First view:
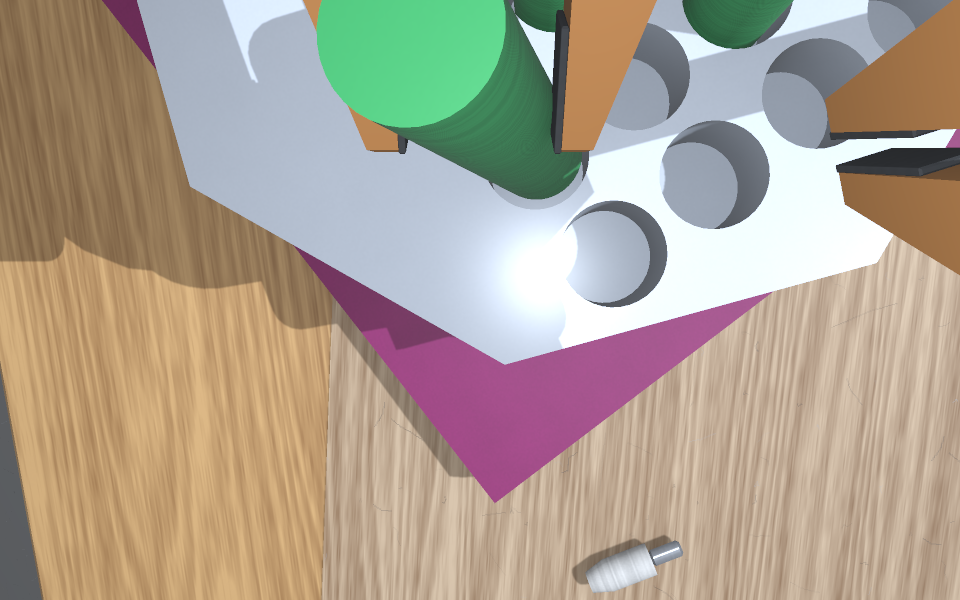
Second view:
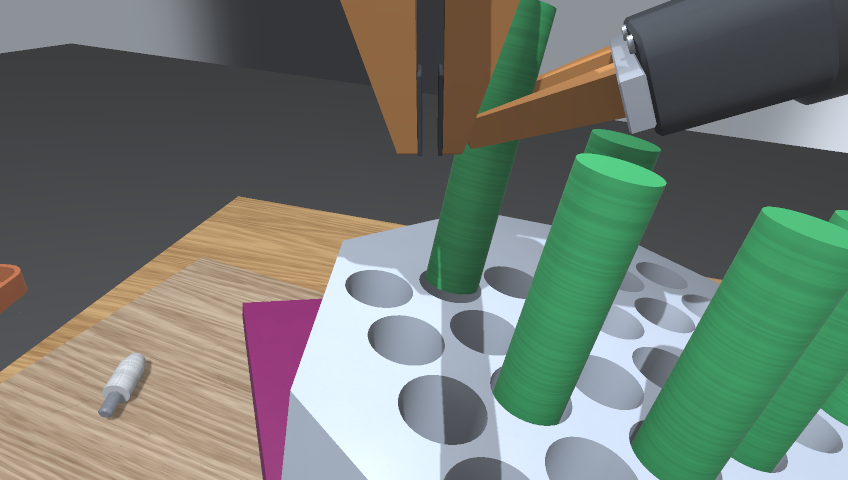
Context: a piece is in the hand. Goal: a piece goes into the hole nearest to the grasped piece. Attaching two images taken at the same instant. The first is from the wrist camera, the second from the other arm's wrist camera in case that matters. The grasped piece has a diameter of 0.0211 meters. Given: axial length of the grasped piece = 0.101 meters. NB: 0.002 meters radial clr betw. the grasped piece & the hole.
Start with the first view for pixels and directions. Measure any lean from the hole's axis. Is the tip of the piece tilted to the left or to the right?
The tip is tilted to the right.

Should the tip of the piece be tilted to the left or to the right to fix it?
The tip should be tilted to the left.

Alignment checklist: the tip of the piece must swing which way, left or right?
left
